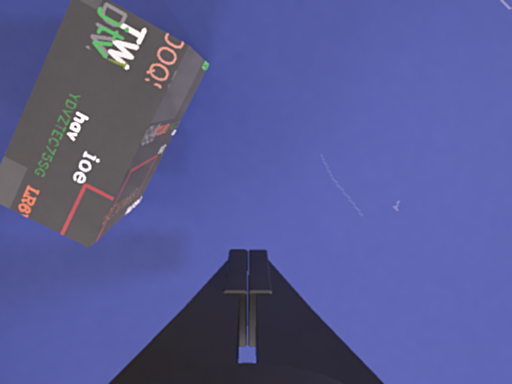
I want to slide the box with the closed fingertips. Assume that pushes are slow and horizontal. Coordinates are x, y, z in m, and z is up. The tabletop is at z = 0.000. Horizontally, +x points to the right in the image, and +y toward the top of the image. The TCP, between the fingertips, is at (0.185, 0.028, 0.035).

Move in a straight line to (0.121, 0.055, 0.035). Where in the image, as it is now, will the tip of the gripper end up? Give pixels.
(72, 202)

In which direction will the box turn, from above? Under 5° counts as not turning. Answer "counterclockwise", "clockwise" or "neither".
clockwise

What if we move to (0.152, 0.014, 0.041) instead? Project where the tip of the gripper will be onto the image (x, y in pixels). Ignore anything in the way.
(159, 312)

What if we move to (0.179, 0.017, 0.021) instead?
(233, 283)
